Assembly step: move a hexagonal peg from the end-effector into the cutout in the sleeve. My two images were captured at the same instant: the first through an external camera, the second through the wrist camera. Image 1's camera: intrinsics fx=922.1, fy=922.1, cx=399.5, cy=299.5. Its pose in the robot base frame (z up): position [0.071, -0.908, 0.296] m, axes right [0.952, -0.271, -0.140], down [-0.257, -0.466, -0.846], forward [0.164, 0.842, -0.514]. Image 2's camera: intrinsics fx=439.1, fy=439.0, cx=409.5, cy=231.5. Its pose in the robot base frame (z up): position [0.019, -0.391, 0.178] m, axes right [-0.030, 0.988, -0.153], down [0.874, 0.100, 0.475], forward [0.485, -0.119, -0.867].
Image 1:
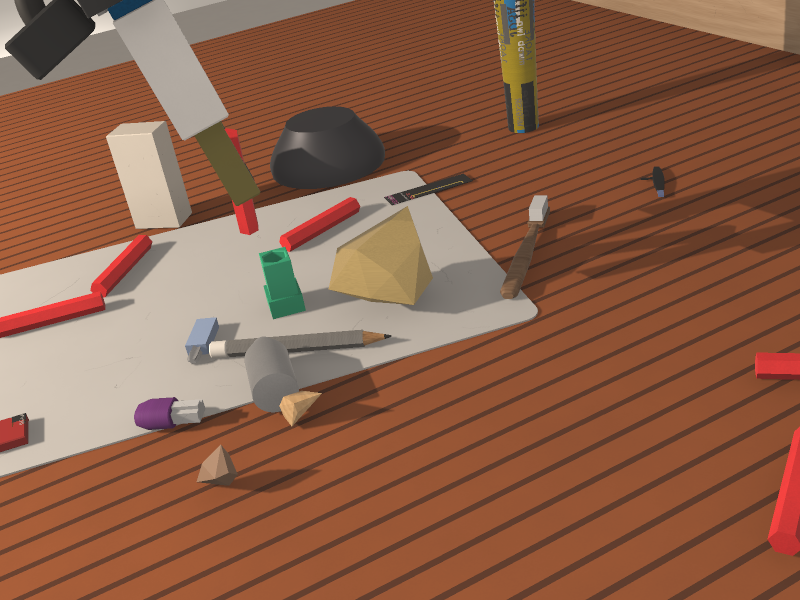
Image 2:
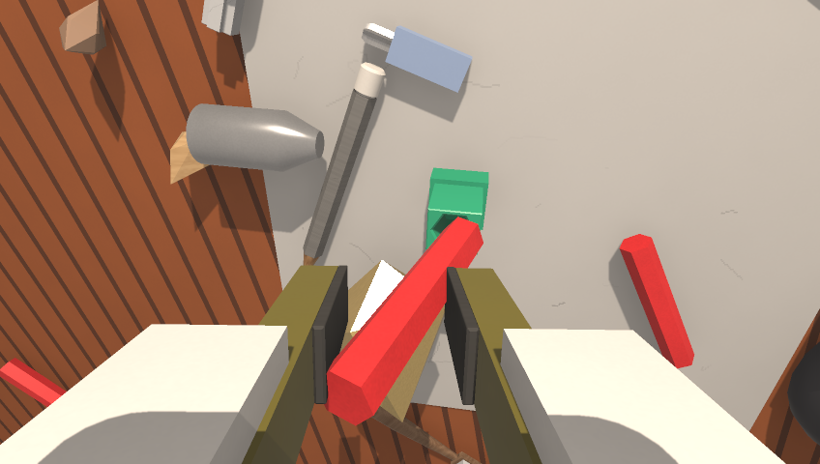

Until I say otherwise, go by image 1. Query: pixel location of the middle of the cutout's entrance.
[274, 256]
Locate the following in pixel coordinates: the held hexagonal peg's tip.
[249, 228]
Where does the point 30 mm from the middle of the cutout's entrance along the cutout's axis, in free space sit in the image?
[263, 212]
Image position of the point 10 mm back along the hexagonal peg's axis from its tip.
[246, 215]
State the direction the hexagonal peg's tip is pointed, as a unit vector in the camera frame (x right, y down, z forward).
[0.06, 0.68, 0.73]
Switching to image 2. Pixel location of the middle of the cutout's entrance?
[453, 232]
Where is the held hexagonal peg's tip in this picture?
[463, 235]
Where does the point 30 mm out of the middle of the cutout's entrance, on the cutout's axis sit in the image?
[446, 279]
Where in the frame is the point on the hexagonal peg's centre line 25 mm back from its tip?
[433, 276]
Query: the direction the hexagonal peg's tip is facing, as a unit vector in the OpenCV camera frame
[0.42, -0.43, 0.80]
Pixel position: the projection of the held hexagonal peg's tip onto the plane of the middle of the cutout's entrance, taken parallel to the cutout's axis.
[466, 207]
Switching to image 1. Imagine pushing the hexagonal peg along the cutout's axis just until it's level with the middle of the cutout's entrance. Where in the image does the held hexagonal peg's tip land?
[256, 257]
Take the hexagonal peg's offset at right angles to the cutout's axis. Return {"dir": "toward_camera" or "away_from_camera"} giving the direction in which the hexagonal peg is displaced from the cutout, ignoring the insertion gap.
{"dir": "away_from_camera"}
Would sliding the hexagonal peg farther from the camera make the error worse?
Yes
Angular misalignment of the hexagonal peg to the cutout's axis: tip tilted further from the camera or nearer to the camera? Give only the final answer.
further
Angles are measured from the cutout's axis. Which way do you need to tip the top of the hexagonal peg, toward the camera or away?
away
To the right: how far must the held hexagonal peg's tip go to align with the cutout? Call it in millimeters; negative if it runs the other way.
11
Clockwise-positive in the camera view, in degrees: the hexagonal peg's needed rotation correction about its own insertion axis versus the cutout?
-7°
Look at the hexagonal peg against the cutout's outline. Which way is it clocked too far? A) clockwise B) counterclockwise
A
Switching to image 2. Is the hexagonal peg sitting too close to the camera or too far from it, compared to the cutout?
Too close
